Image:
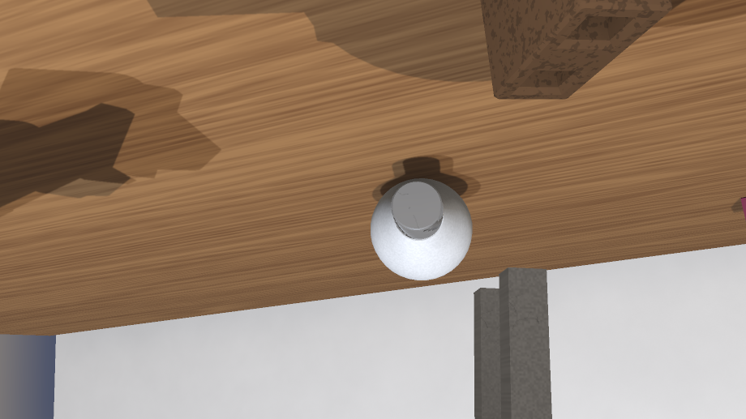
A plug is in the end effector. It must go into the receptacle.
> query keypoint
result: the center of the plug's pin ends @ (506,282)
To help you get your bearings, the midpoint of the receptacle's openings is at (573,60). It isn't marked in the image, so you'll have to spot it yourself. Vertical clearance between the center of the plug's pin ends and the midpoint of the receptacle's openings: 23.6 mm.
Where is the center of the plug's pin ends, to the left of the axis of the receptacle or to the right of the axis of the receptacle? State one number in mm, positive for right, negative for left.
-10
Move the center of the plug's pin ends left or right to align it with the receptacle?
Right
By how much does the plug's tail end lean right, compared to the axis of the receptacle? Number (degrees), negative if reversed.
-6
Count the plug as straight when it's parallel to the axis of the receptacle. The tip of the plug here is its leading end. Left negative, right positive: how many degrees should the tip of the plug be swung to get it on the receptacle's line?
-6°
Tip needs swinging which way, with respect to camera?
Toward the camera.
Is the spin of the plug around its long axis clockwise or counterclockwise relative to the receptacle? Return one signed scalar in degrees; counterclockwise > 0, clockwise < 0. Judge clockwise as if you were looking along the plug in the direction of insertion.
+8
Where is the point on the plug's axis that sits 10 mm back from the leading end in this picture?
(508,382)
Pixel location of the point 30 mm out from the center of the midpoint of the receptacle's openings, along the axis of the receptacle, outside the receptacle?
(621,335)
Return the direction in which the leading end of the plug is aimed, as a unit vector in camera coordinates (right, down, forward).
[0.03, -0.96, 0.28]
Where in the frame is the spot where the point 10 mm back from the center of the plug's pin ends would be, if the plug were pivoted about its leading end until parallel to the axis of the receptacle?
(519,381)
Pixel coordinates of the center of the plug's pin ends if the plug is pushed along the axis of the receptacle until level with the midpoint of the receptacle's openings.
(477,71)
